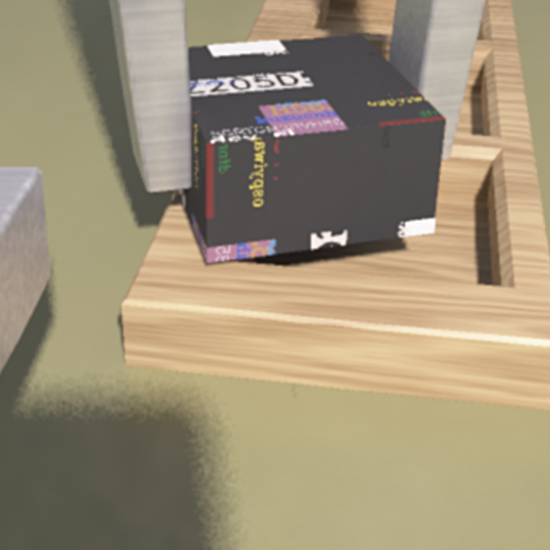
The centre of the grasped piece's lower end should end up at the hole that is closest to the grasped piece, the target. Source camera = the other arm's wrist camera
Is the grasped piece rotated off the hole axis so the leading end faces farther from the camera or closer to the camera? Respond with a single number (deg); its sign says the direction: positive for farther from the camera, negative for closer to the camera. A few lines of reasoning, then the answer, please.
Leading end at (289, 190)
20 mm back along its center line: (293, 99)
If it were straight, that would be at (291, 100)
The difference has a component of 1.3 px farther from the camera
At about 2.27 px/mm, that's 1.3 / 2.27 = 0.6 mm
Its top leans asin(0.6 / 20) = 2° that way, so its leading end points closer to the camera
So: -2
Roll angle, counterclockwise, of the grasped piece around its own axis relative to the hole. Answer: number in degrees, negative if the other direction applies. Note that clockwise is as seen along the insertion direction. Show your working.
Across its leading end, its midline runs from (182, 202) to (390, 178)
Matched to the hole, that would run from (183, 179) to (398, 201)
So it's rolled about 25° counterclockwise
So: +25
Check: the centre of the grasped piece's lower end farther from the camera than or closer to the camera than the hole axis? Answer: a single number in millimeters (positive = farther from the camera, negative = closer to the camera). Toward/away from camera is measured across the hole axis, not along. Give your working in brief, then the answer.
Leading end at (289, 190), hole at (376, 199)
Gap along the axis ≈ 1.2 mm
Pushed straight in, it lands at (289, 195)
Its miss has a component of 0.3 px farther from the camera
Scale that way ≈ 2.57 px/mm
Offset = 0.3 / 2.57 = 0.1 mm
So: +0.1
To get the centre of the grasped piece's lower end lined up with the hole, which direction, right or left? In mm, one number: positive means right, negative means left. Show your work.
Leading end at (289, 190), hole at (376, 199)
Gap along the axis ≈ 1.2 mm
Pushed straight in, it lands at (289, 195)
Its miss has a component of 87.2 px left
Scale that way ≈ 4.97 px/mm
Offset = 87.2 / 4.97 = 17.5 mm
So: +17.5
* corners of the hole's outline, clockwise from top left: (276, 135), (493, 152), (503, 280), (236, 255)
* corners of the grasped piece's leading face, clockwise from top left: (162, 152), (354, 133), (433, 232), (206, 263)
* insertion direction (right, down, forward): [-0.02, 0.89, 0.45]
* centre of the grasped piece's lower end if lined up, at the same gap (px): (377, 194)
